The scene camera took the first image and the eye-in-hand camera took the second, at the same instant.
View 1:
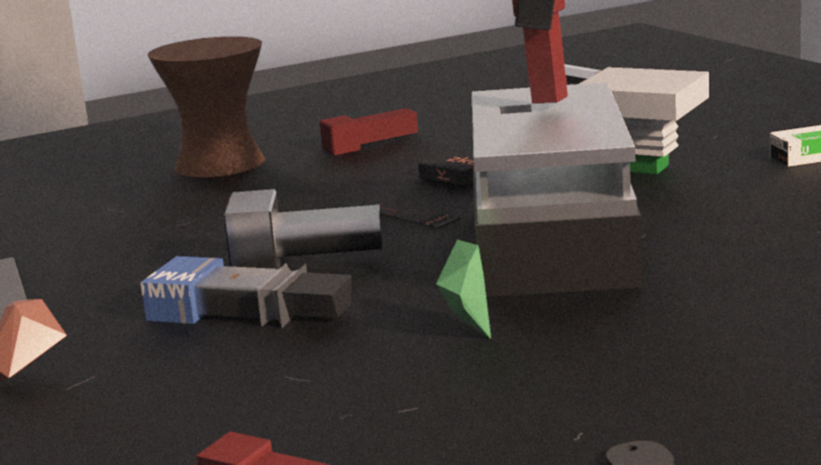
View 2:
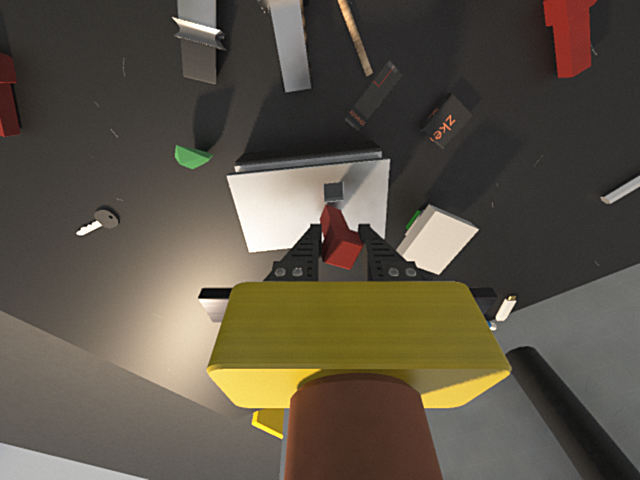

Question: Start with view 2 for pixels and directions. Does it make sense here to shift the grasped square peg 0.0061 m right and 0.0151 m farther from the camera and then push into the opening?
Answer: Not yet. That move goes the wrong way. Tilt the grasped square peg's tail end 3.6° left and 3.2° farther from the camera, pivoting on its tip. Turn it 26.9° counterclockwise, as seen from its tail end. Move the grasped square peg 0.0061 m right and 0.0151 m closer to the camera. Then slide it straight in.

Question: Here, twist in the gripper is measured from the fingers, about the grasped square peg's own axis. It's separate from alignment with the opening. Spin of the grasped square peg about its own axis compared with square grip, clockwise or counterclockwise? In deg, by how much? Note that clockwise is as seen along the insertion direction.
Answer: Clockwise, 21.6°
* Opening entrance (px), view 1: (515, 109)
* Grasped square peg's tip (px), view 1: (550, 100)
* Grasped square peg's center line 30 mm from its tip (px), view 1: (542, 35)
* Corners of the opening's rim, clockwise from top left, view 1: (499, 106), (530, 104), (531, 111), (500, 114)
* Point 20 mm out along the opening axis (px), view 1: (513, 66)
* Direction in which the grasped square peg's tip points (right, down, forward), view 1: [0.14, 0.95, 0.26]
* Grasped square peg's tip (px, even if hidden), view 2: (329, 214)
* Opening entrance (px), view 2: (333, 192)
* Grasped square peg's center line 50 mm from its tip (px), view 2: (341, 247)
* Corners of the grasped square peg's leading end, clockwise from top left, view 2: (325, 204), (339, 209), (333, 223), (319, 218)
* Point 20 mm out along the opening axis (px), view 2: (336, 203)
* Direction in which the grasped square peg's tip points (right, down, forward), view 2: [-0.09, -0.48, 0.87]
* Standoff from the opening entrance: 0.0040 m
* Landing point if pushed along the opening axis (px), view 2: (329, 211)
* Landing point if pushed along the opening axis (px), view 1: (550, 108)
